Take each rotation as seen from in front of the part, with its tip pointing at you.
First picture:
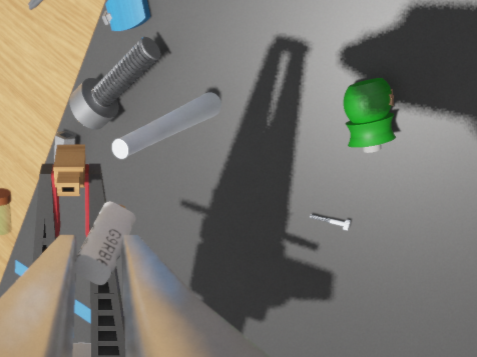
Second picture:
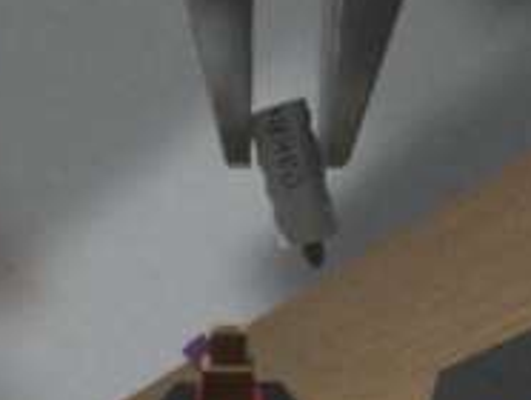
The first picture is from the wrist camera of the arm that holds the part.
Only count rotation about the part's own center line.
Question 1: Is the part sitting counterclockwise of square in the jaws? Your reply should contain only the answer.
yes
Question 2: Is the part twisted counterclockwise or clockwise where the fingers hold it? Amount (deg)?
23 degrees counterclockwise
